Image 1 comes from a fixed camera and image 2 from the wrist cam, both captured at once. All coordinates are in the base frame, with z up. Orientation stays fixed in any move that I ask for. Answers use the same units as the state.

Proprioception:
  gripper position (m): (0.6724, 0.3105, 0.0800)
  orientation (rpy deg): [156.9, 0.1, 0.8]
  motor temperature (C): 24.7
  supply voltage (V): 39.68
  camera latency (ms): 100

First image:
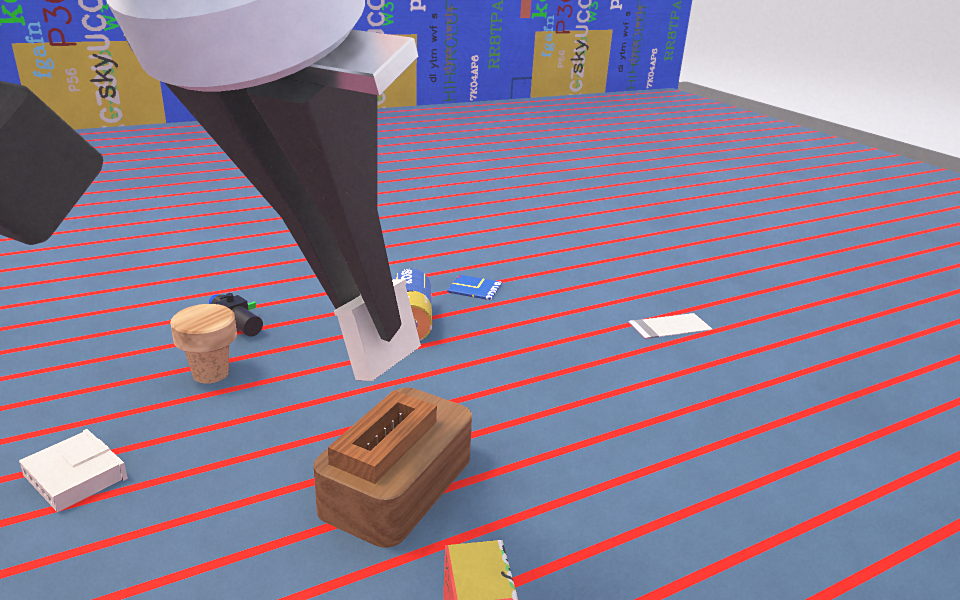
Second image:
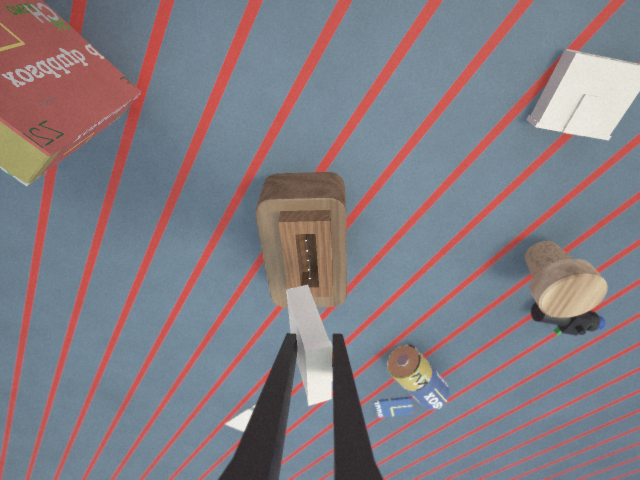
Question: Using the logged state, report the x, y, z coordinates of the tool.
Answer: (0.6724, 0.3105, 0.0800)

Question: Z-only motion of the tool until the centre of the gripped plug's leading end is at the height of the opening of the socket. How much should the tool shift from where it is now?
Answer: (0.0000, 0.0000, -0.0314)

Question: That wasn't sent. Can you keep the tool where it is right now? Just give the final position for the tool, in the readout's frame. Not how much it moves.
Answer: (0.6724, 0.3105, 0.0800)
